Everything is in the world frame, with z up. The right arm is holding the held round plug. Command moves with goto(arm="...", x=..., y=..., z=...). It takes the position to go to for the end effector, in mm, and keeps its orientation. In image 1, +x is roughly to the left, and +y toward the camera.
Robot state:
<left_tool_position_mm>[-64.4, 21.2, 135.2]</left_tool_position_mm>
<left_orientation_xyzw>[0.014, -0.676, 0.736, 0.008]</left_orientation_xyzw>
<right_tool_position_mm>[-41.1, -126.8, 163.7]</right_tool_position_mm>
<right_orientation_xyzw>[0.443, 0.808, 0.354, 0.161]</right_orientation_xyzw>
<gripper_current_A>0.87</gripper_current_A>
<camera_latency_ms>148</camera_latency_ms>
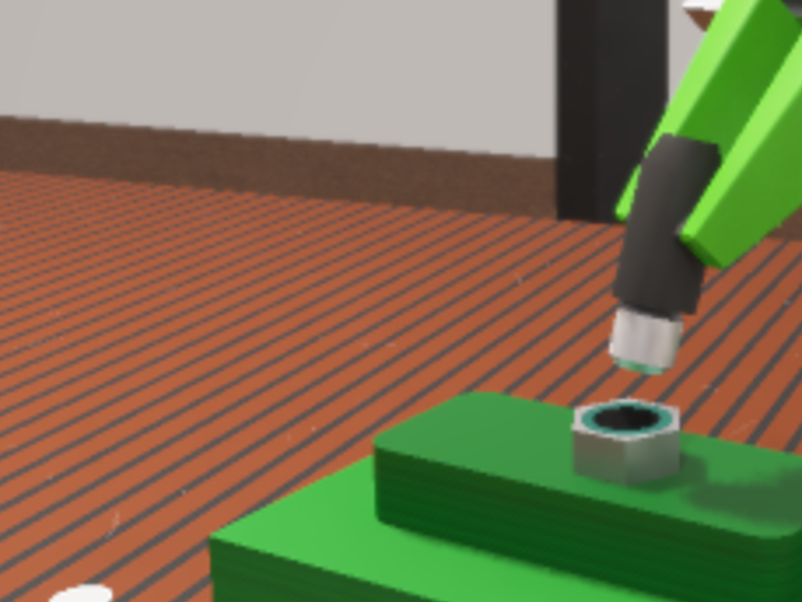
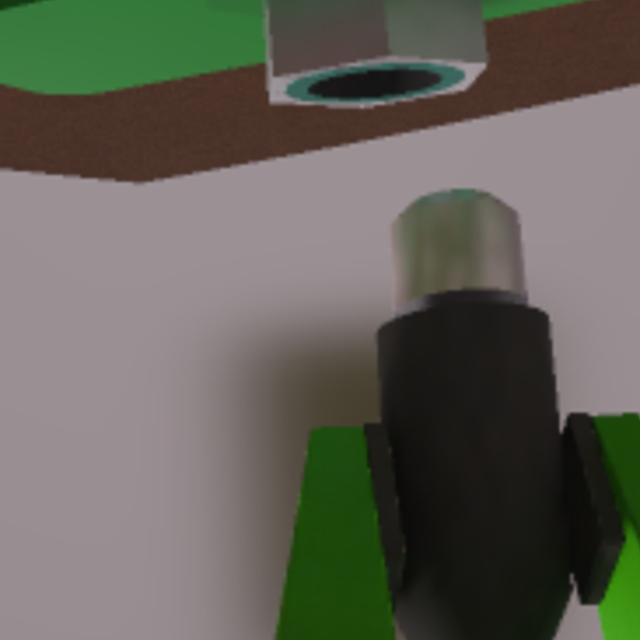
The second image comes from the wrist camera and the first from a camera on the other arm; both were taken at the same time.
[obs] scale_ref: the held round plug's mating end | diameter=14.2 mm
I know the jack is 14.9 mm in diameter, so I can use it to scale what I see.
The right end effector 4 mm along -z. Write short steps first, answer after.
Now at [-41.1, -126.8, 163.7]
Move by [0.0, 0.0, -4.0]
x: -41.1 + 0.0 = -41.1
y: -126.8 + 0.0 = -126.8
z: 163.7 - 4.0 = 159.7
Answer: goto(arm="right", x=-41.1, y=-126.8, z=159.7)
